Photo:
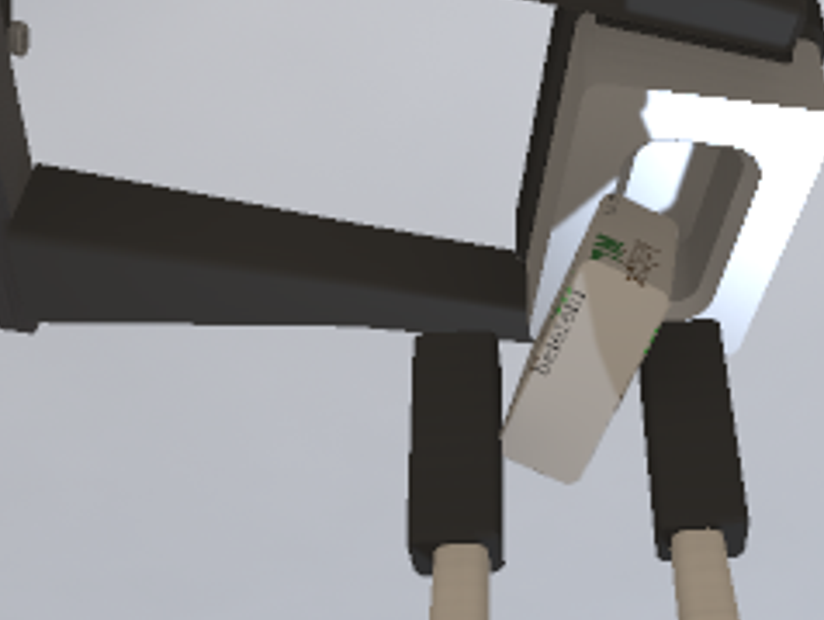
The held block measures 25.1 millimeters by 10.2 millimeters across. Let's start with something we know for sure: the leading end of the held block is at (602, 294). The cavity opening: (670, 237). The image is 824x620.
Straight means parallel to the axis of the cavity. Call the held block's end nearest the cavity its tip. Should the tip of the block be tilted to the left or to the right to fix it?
The tip should be tilted to the left.
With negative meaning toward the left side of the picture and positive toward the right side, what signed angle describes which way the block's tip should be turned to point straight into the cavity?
-6°
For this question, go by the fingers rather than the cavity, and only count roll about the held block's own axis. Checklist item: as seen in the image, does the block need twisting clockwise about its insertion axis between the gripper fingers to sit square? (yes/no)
No
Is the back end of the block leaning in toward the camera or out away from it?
toward
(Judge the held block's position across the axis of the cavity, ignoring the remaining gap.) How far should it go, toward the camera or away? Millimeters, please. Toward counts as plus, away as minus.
-2.8 mm
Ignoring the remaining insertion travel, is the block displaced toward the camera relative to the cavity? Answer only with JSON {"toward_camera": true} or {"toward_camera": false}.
{"toward_camera": true}
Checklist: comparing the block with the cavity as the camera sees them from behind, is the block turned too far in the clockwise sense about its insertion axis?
Yes
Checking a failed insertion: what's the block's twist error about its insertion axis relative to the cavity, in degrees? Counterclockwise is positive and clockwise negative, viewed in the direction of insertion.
-13°
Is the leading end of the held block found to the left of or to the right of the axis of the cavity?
Left
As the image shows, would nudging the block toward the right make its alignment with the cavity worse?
No
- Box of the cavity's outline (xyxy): [597, 147, 753, 314]
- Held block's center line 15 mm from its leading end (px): (590, 339)
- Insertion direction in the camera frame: [-0.07, -0.82, 0.57]
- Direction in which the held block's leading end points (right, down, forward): [0.07, -0.45, 0.89]
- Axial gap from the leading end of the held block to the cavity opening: 11.1 mm
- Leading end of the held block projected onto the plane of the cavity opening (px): (596, 230)
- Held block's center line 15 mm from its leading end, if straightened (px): (609, 389)
